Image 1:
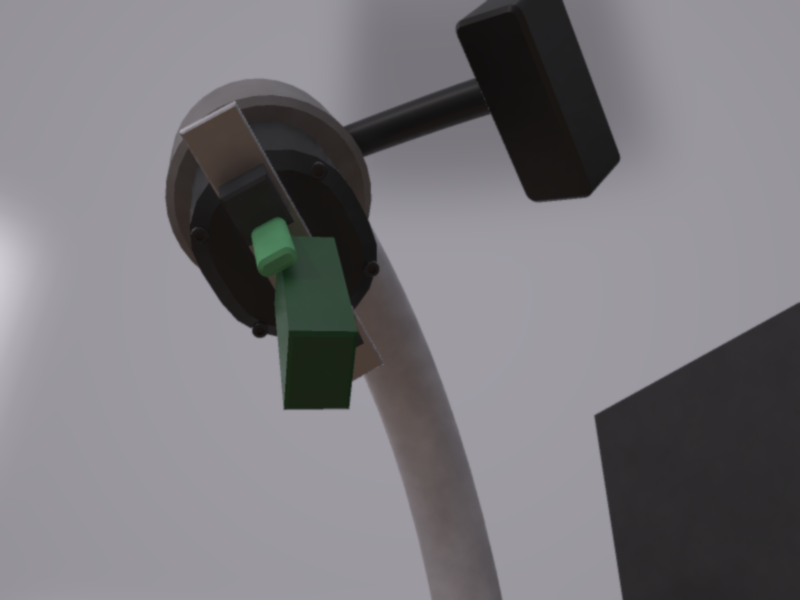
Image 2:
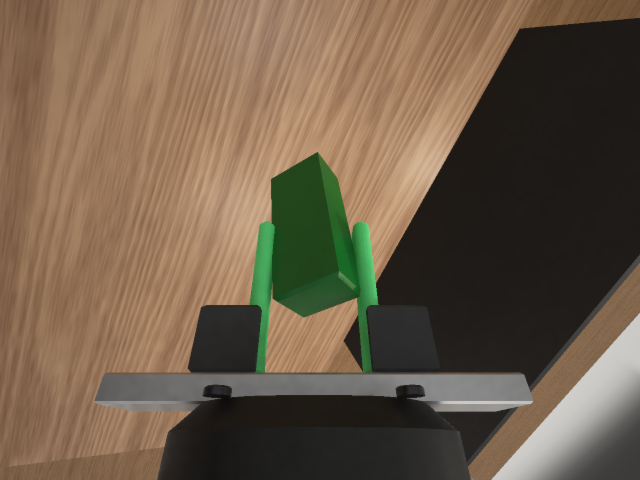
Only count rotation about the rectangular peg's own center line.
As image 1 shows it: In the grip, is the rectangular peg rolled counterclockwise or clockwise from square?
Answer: Clockwise
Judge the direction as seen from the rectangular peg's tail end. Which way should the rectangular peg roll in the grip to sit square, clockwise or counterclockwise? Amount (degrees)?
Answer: Clockwise, 32°
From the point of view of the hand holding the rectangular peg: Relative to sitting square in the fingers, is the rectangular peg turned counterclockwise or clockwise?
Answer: Counterclockwise
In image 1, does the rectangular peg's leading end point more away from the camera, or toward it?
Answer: Toward
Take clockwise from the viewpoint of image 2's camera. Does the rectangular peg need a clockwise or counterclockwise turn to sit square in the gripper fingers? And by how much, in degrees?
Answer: Clockwise, 32°
